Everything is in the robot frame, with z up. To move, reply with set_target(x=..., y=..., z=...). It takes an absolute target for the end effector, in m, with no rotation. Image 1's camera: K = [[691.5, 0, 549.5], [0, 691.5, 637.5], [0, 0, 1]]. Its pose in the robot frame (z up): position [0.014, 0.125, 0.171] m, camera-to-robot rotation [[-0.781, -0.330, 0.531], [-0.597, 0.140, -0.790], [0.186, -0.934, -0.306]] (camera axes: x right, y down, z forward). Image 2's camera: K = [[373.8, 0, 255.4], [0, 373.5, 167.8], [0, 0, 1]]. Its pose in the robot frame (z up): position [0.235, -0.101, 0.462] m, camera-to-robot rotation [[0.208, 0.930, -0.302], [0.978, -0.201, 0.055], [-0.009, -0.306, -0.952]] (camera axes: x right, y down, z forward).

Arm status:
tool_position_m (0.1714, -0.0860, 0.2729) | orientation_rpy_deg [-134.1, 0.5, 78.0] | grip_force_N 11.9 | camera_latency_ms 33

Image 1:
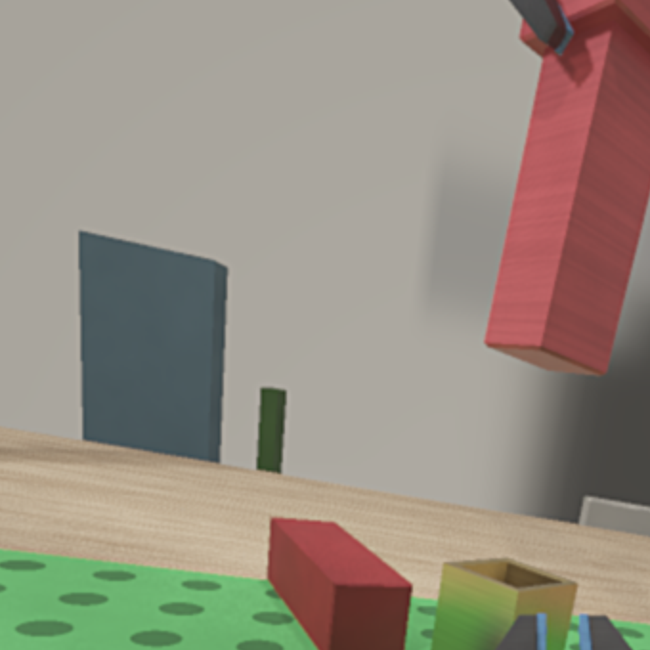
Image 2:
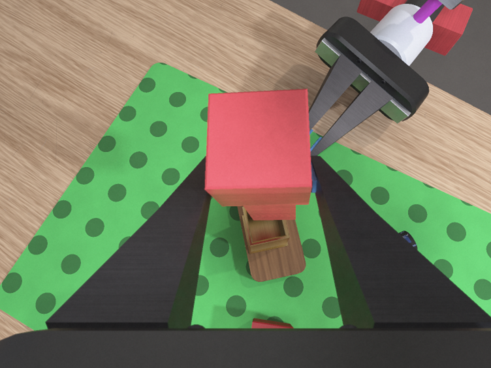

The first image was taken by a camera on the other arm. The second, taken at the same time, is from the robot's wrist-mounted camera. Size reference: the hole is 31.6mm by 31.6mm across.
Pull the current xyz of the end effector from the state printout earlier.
(0.1714, -0.0860, 0.2729)
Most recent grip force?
11.9 N
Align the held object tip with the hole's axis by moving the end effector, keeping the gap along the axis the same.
set_target(x=0.1739, y=-0.0920, z=0.2729)
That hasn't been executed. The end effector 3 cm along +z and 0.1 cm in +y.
set_target(x=0.1714, y=-0.0850, z=0.3029)
